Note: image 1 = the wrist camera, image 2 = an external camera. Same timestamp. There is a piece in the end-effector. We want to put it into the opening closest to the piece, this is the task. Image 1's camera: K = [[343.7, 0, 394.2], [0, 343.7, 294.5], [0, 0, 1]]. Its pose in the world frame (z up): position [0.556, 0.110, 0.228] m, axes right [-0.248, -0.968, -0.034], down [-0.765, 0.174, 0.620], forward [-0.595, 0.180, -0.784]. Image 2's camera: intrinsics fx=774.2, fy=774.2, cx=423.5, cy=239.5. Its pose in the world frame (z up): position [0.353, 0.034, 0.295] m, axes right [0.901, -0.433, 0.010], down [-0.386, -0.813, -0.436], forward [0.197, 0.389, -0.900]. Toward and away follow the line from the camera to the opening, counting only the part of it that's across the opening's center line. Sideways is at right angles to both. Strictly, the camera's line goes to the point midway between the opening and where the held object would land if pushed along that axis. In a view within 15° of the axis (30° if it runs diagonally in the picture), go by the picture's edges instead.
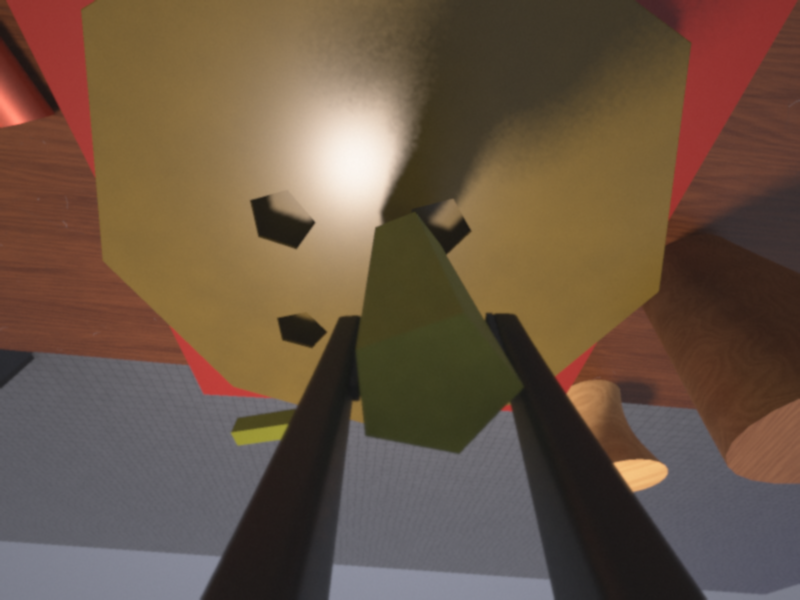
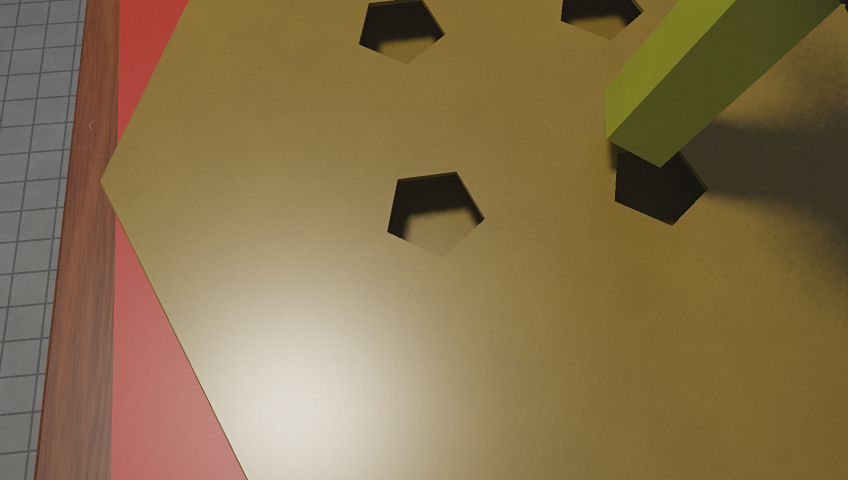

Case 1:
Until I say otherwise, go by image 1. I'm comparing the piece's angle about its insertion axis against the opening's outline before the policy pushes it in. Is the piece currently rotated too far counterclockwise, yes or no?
Yes.
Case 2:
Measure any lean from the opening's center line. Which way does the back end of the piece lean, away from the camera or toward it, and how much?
Toward the camera, 16 degrees.
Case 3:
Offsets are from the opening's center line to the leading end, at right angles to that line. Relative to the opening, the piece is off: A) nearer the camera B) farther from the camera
B
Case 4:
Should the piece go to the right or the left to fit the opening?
It should go to the right.
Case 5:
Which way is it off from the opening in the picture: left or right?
Left
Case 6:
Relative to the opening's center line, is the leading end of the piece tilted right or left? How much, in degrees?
Left, 5 deg
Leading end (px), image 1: (405, 246)
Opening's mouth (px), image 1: (437, 229)
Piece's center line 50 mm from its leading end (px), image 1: (412, 285)
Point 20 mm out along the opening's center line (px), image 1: (440, 251)
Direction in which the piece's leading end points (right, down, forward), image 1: [-0.02, -0.38, 0.92]
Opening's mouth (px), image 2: (657, 181)
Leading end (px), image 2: (642, 123)
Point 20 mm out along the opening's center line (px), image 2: (676, 147)
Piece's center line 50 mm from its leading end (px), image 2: (744, 18)
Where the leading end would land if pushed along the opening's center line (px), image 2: (633, 143)
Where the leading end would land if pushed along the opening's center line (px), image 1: (405, 234)
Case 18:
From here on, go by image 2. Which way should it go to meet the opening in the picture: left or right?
Right
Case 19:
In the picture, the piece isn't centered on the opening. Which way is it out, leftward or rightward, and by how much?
Leftward, 12.3 mm
